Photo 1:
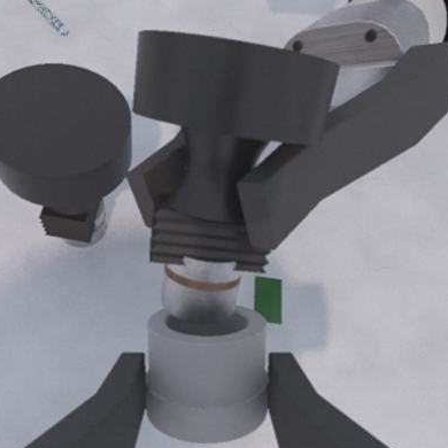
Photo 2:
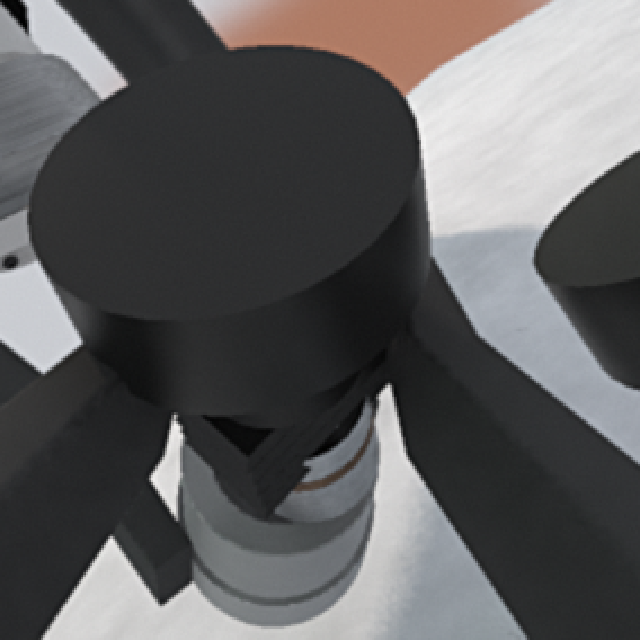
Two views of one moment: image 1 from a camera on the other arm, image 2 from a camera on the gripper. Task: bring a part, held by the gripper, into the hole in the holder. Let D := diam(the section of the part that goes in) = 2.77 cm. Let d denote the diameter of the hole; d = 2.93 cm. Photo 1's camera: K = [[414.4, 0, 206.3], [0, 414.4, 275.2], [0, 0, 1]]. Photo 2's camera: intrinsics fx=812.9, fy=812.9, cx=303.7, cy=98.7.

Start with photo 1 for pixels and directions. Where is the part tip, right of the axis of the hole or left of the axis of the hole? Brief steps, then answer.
Tip at [197, 305], hole at [207, 319]
Gap along the axis ≈ 3.1 mm
Pushed straight in, it lands at [197, 313]
Its miss has a component of 9.7 px left
Scale that way ≈ 2.73 px/mm
Offset = 9.7 / 2.73 = 3.6 mm
So: left
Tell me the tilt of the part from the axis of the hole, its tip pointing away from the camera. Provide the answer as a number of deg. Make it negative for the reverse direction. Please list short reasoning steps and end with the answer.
If it were straight, the part would be seen about 72° from end-on
It's seen about 61° from end-on
Its back end leans 72 - 61 = 11° closer to the camera, so its tip points farther from the camera
So: 11
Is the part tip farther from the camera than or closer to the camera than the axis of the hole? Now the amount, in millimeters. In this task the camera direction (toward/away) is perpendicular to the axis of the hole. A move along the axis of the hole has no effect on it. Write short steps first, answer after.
Photo 1: tip at [197, 305], hole at [207, 319]
Photo 2: tip at [314, 457], hole at [280, 449]
Let g be the gap along the axis, d the offset away from photo 1's camera, and s the offset to the right in photo 1
s ≈ -3.6 mm
In photo 1 it looks 5.3 mm out along the axis: 0.94 g + 0.35 d = 5.3
In photo 2 it looks -0.9 mm out along the axis: 0.45 g - 0.65 d - 0.61 s = -0.9
Solving: g = 3.1 mm, d = 6.9 mm
So: 6.9 mm farther
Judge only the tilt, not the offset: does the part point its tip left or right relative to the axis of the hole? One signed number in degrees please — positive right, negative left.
-9
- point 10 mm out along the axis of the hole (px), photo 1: [207, 293]
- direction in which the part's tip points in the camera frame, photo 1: [-0.15, 0.90, 0.41]
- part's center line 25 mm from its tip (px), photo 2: [293, 389]
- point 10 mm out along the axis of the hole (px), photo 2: [282, 425]
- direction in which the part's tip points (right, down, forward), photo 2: [0.17, 0.78, 0.60]
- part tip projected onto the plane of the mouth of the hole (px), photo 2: [313, 465]
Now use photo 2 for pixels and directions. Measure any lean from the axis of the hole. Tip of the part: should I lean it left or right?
Left.
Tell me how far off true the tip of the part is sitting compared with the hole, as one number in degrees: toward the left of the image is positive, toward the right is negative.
-13°
